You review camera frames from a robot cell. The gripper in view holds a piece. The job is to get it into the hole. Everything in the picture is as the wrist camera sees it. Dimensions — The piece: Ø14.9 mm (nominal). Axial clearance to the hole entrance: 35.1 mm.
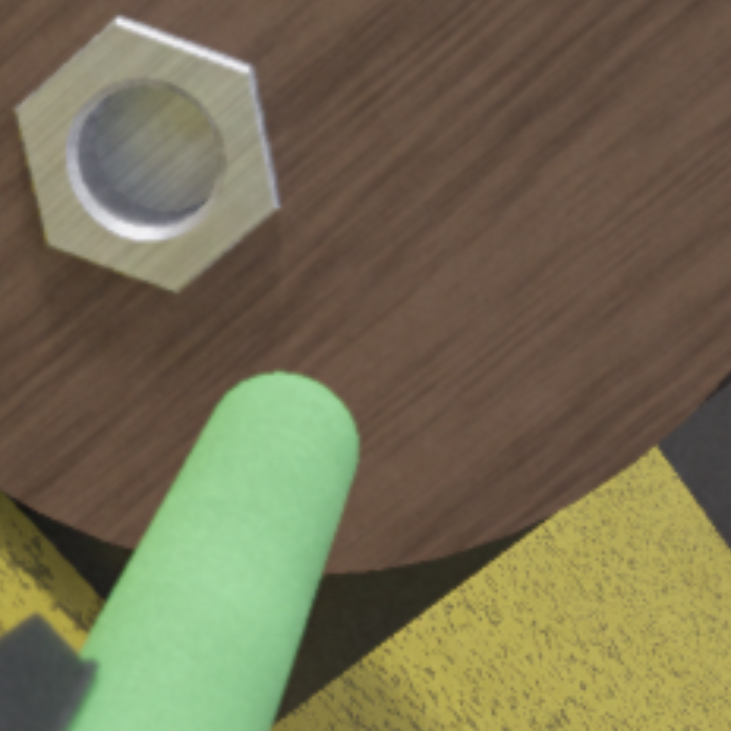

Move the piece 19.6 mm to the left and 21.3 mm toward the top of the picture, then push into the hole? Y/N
Yes. It's already straight, so go ahead.
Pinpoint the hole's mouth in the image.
(146, 159)
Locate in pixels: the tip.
(282, 446)
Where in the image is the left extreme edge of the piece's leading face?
(207, 444)
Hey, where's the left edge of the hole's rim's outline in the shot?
(75, 158)
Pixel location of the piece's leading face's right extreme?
(358, 448)
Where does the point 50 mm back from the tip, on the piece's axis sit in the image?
(193, 650)
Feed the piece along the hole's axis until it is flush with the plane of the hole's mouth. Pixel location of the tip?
(325, 350)
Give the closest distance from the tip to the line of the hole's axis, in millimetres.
28.9 mm
